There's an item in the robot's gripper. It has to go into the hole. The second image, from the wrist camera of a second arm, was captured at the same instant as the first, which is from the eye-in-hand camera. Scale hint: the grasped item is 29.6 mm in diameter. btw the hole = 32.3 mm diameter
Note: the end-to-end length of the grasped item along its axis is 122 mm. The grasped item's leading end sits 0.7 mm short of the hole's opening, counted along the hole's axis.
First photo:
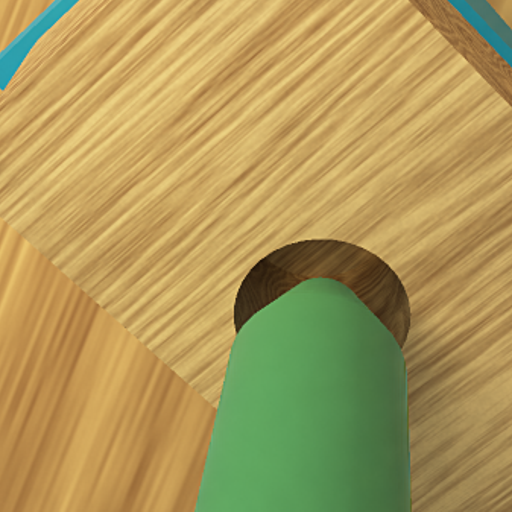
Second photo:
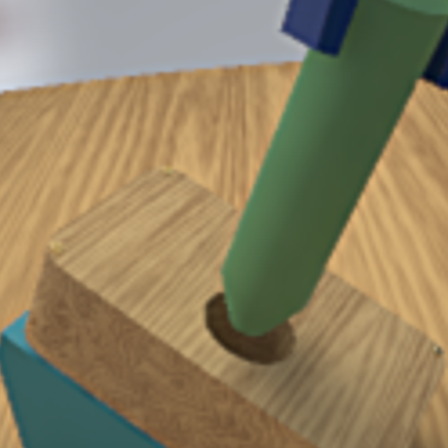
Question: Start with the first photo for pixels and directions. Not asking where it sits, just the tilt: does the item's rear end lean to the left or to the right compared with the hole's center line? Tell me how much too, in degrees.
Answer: left, 5°
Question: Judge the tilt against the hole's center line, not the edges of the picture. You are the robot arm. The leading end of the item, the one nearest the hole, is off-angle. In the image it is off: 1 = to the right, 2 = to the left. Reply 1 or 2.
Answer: 1
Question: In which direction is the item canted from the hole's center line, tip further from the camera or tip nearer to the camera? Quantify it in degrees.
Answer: further, 1°
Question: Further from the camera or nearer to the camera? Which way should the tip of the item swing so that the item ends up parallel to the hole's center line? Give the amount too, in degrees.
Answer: nearer, 1°
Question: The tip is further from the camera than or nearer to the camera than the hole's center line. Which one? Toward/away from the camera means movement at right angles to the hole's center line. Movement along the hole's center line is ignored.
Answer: nearer
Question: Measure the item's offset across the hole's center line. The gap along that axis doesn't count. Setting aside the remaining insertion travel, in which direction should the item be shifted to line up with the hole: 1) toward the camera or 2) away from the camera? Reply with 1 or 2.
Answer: 2
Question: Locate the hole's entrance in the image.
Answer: [321, 317]
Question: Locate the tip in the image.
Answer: [322, 310]
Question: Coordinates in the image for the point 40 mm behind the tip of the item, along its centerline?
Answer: [307, 473]
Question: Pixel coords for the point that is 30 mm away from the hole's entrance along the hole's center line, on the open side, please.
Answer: [326, 434]
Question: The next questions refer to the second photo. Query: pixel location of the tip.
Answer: [249, 320]
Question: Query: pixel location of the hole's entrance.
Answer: [250, 326]
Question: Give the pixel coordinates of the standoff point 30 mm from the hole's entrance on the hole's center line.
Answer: [287, 260]
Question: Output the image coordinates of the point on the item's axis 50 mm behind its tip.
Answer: [301, 203]
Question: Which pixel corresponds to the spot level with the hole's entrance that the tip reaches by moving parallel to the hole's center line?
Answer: [249, 321]
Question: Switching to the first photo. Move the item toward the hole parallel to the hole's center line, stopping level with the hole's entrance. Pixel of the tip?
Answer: [322, 308]
